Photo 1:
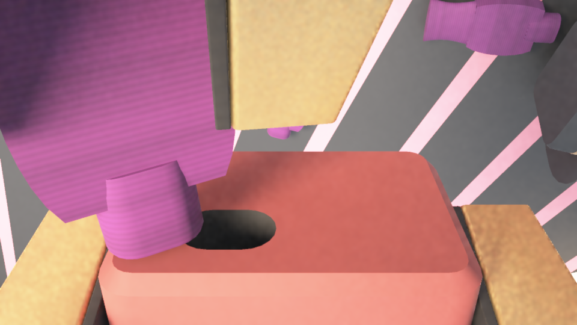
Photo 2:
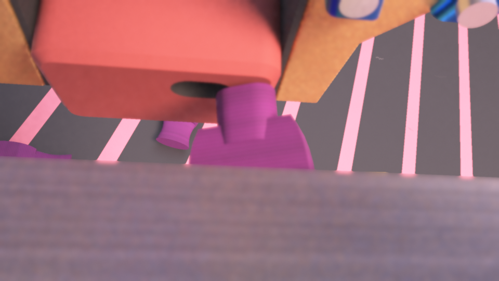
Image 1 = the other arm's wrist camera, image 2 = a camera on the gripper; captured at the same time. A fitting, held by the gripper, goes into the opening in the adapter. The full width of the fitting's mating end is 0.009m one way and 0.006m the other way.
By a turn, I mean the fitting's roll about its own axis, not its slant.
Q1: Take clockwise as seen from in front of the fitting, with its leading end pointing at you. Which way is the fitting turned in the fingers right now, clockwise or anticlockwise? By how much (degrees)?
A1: clockwise, 16°

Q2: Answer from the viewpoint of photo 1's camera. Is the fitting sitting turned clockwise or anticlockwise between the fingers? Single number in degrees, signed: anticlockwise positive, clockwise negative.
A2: 16

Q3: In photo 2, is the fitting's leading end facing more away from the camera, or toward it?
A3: away

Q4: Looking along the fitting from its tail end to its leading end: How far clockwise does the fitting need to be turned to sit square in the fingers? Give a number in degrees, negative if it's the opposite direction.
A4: 16
